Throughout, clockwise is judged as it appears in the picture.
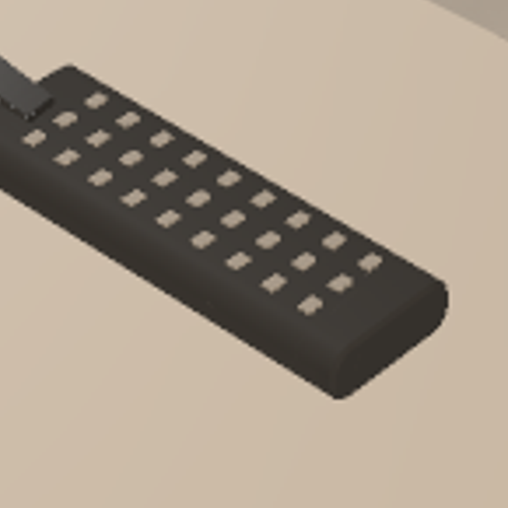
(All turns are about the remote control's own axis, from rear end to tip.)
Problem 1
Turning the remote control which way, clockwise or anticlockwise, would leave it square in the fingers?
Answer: Anticlockwise
